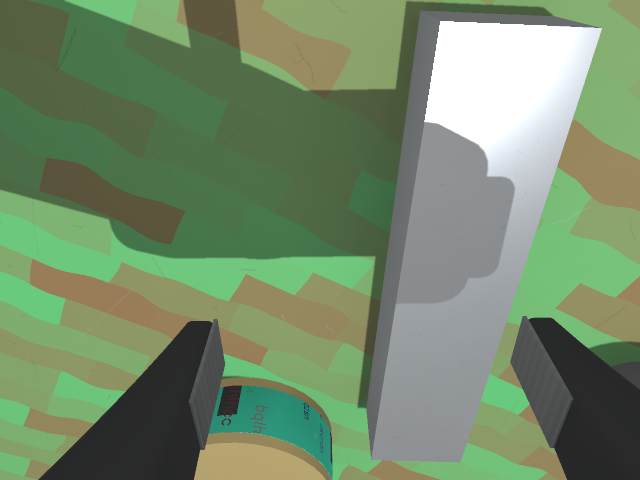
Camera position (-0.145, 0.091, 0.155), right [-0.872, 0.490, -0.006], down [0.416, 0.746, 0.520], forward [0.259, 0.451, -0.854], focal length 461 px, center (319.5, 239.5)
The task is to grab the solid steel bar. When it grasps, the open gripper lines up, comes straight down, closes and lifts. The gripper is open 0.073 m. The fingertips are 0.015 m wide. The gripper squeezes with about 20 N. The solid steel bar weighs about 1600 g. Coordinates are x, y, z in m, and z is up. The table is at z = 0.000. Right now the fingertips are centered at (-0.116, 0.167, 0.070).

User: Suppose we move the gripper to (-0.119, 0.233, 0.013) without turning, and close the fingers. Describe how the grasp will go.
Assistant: It swings in the fingers, since they grip too far from its center of mass.
